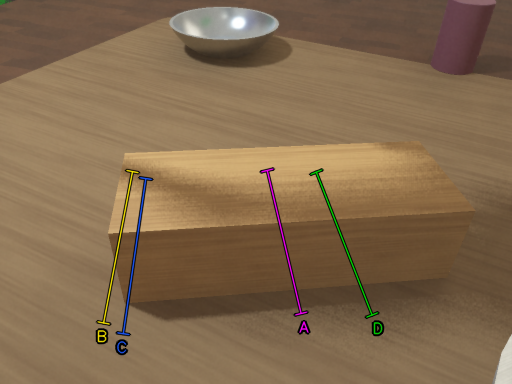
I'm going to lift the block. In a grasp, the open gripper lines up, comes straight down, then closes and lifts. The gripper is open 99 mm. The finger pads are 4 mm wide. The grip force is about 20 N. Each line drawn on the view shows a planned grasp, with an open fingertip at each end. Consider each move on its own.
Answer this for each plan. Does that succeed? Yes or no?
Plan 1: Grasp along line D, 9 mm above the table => Yes
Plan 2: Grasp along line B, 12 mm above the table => No
